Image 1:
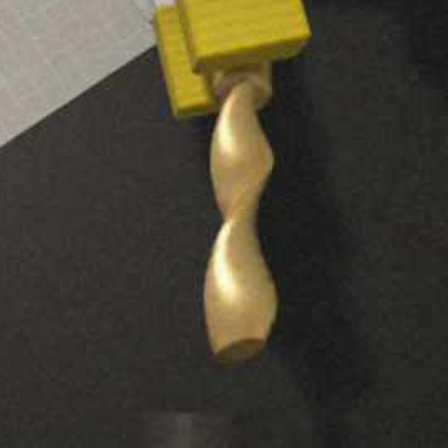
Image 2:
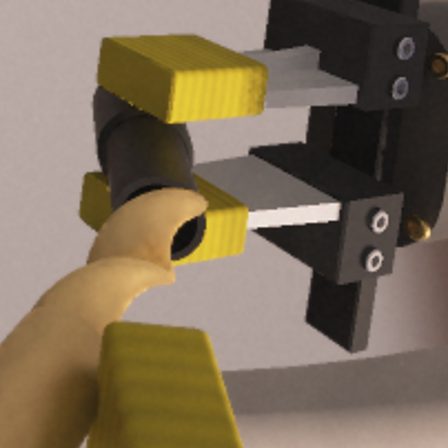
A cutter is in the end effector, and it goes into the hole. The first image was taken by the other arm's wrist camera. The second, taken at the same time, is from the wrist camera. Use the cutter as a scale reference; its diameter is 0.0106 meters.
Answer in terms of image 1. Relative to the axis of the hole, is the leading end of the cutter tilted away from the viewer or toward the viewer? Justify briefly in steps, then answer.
If it were straight, the cutter would be seen about 94° from end-on
It's seen about 114° from end-on
Its tail end leans 114 - 94 = 20° away from the viewer, so its leading end points toward the viewer
Answer: toward

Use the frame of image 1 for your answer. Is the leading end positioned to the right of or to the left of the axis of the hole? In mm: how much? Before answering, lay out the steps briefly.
Leading end at (239, 350), hole at (190, 412)
Gap along the axis ≈ 8.5 mm
Pushed straight in, it lands at (241, 414)
Its miss has a component of 50.4 px to the right
Scale that way ≈ 7.39 px/mm
Offset = 50.4 / 7.39 = 6.8 mm
Answer: right, 6.8 mm

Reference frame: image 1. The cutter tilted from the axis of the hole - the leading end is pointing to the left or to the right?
left

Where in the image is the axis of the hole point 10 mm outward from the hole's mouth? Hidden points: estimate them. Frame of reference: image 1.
(190, 338)

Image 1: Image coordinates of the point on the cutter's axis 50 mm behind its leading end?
(242, 94)

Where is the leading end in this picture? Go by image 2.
(171, 205)

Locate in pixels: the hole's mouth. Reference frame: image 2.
(159, 219)

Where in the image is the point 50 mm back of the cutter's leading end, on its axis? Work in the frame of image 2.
(62, 359)

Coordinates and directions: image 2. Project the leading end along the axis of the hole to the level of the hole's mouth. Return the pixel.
(165, 178)

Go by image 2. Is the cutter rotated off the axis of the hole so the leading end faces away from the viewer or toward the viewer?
away
